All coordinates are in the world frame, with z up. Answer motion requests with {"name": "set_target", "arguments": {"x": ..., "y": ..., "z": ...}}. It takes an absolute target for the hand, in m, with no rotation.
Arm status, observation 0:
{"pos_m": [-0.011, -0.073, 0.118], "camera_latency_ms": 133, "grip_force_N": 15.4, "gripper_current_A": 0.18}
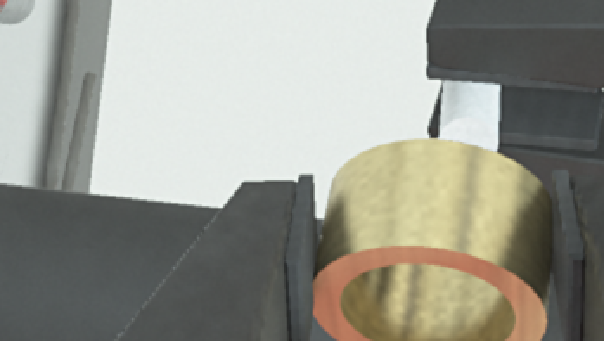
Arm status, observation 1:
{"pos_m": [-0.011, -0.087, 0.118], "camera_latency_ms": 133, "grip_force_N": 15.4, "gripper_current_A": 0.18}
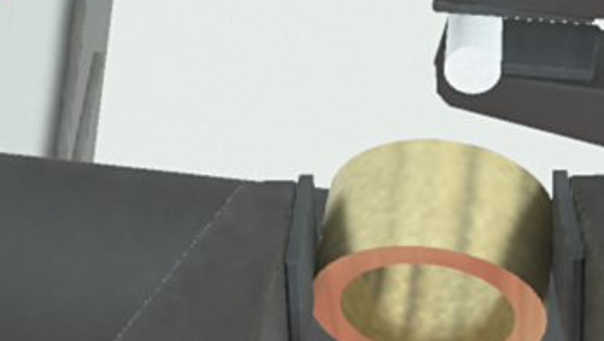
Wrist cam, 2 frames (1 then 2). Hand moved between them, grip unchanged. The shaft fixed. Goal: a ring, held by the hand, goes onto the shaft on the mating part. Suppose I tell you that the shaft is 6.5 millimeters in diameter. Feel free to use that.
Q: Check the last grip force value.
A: 15.4 N
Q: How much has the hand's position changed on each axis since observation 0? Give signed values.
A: [0.000, -0.014, 0.000]
